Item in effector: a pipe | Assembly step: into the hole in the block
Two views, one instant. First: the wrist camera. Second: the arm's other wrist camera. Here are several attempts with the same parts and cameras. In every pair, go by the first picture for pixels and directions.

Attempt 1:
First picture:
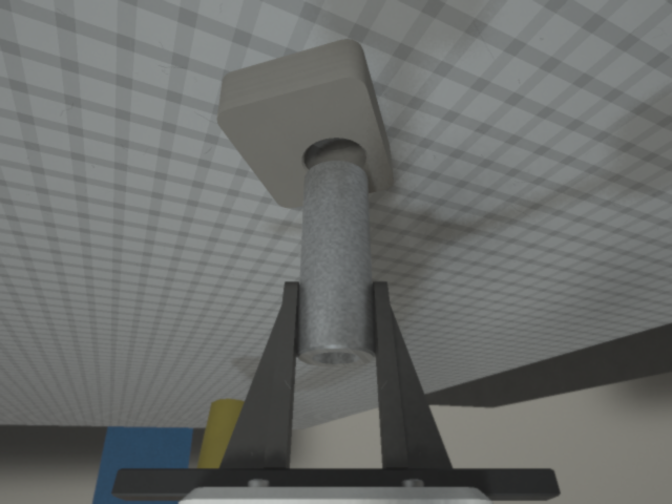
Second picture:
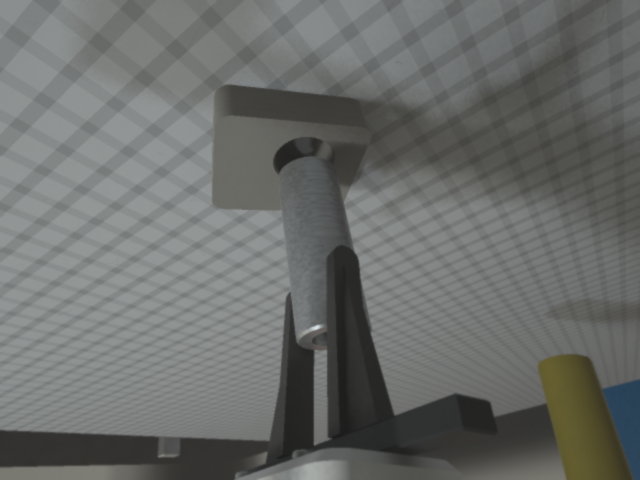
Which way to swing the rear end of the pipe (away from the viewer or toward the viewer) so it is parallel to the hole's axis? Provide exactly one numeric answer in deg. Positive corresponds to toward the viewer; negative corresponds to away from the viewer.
0

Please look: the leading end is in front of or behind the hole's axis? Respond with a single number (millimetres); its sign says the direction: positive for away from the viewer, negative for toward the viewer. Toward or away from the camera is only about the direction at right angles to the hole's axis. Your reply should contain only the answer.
0.0

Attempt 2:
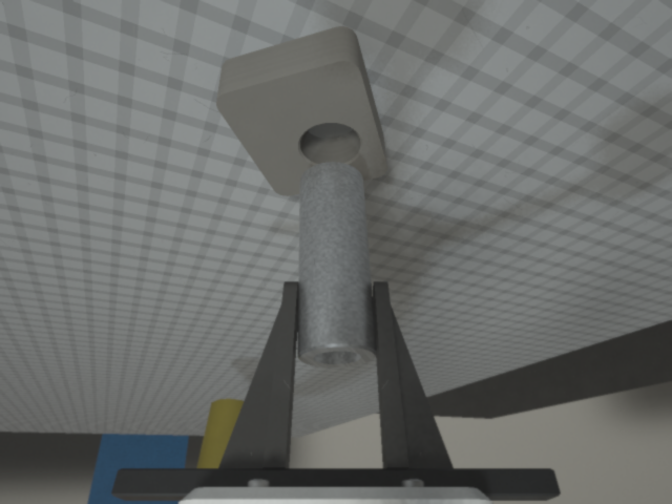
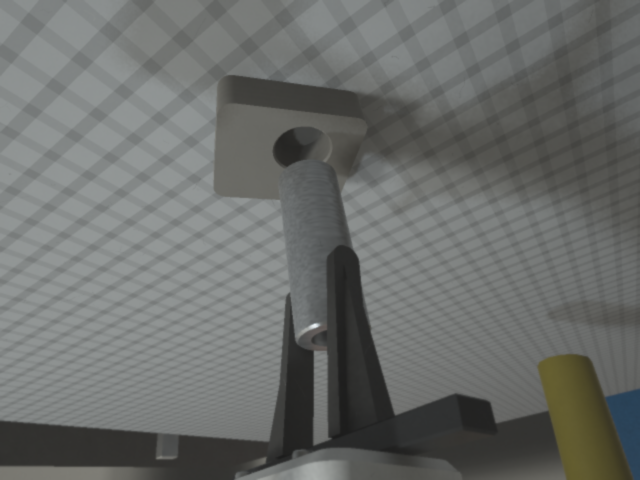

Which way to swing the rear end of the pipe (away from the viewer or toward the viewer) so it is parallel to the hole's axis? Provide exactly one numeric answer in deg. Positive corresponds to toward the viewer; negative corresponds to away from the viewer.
0

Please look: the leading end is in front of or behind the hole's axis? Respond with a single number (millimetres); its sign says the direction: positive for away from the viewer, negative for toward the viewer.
-0.1

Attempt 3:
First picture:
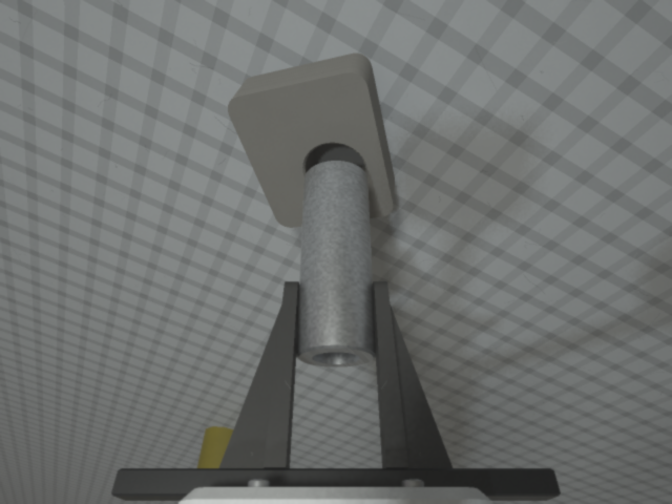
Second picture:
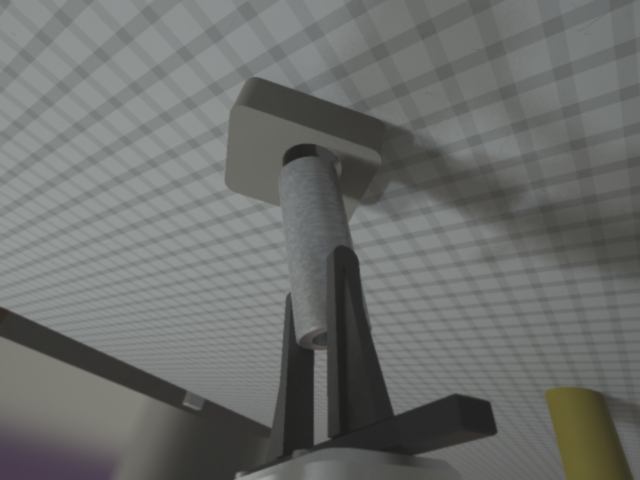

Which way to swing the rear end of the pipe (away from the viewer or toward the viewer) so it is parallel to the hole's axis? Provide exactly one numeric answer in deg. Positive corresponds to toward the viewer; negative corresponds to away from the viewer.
16

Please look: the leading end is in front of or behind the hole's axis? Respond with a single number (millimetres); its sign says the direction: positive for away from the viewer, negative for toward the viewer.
-1.5

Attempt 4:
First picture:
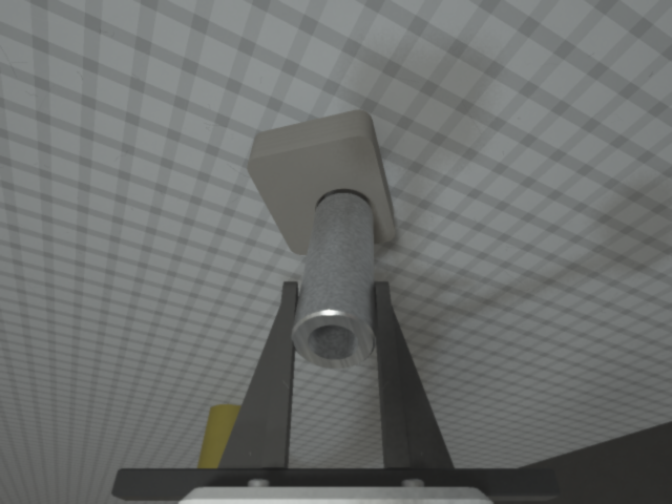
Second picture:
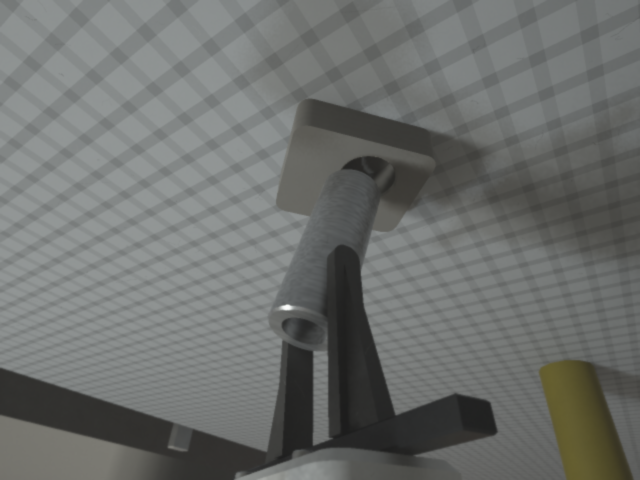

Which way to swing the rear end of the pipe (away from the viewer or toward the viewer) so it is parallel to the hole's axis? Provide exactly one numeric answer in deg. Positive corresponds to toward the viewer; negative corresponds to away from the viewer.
-13

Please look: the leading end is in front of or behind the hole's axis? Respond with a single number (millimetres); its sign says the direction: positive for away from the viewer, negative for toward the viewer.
-8.5

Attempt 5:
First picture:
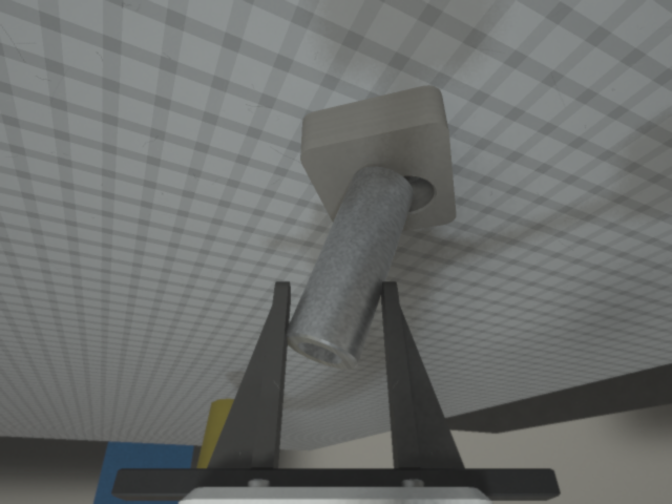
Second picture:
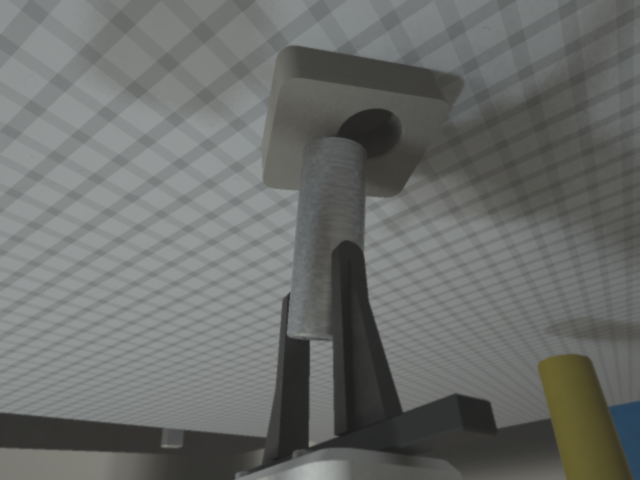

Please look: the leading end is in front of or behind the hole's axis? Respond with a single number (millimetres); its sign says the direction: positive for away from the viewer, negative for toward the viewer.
-12.0
